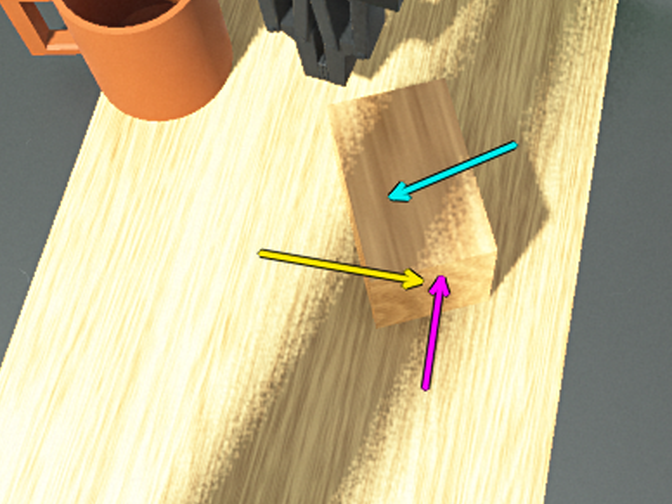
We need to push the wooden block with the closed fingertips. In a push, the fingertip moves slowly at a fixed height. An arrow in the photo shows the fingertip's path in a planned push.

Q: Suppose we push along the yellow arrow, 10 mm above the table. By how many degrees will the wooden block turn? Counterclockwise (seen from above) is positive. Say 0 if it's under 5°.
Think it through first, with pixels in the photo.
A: The push goes from (261, 253) to (419, 281).
In the photo, it goes mostly right.
The center of mass is at (409, 205). Projected to the push's height, it's at (410, 225).
The push's line passes below the center of mass.
Pushing right, below the center of mass, turns it counterclockwise.
Answer: 46
